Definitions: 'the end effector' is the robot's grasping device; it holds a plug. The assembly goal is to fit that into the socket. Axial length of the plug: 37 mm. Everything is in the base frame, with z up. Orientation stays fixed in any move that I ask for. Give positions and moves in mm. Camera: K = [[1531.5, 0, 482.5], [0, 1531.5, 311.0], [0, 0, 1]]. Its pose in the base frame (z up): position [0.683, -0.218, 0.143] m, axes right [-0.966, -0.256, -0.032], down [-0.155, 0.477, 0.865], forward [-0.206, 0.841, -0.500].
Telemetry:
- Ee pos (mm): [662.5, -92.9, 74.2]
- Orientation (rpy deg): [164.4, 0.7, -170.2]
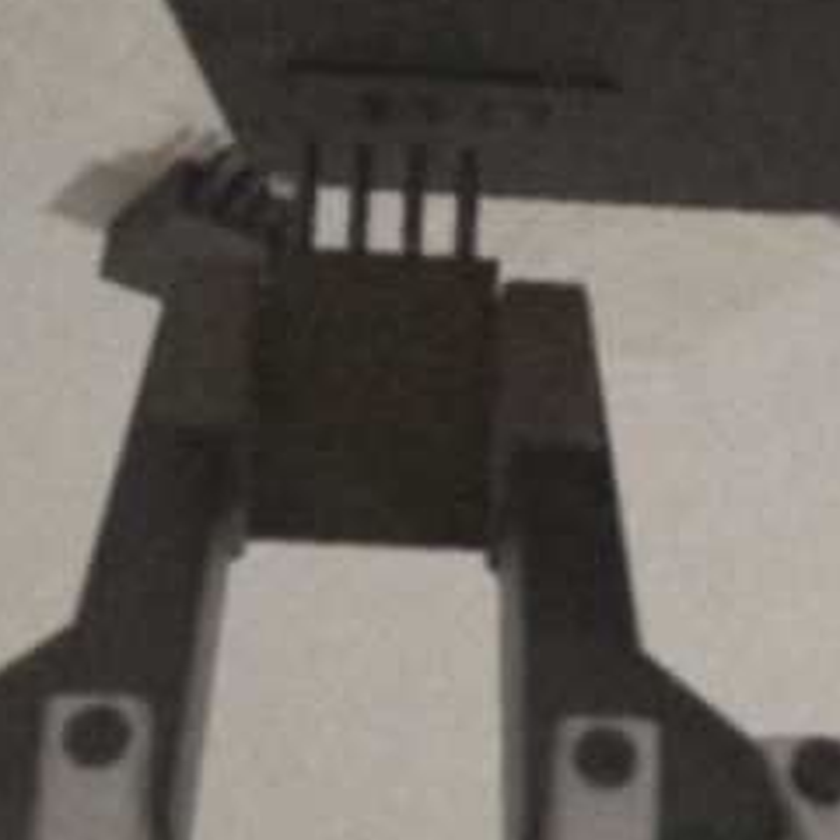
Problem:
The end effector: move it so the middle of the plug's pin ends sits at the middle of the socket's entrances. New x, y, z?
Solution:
[657.2, -96.5, 70.8]
